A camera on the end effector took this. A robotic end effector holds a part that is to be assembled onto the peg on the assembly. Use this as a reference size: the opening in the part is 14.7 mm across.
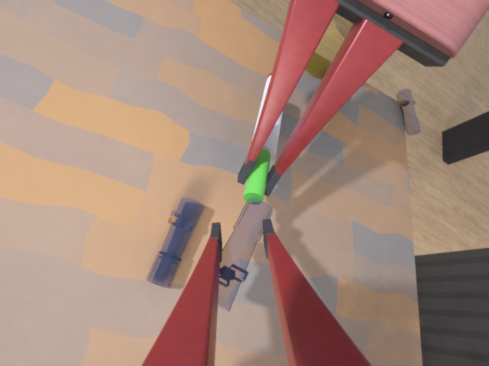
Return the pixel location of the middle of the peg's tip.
[253, 198]

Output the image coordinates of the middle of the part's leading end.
[260, 205]

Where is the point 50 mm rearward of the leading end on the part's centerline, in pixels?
[225, 276]

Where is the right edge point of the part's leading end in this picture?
[273, 211]

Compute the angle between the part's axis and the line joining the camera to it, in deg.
66°

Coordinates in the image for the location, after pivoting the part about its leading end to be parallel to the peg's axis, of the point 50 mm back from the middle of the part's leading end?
[246, 279]

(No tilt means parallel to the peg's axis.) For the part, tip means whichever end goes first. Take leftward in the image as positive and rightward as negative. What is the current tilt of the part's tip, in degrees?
-14°

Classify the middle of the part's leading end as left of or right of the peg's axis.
Right

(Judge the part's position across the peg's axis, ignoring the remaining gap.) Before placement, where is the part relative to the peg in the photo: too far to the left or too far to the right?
It's too far to the right.

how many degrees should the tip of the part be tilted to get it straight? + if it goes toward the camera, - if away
-10°
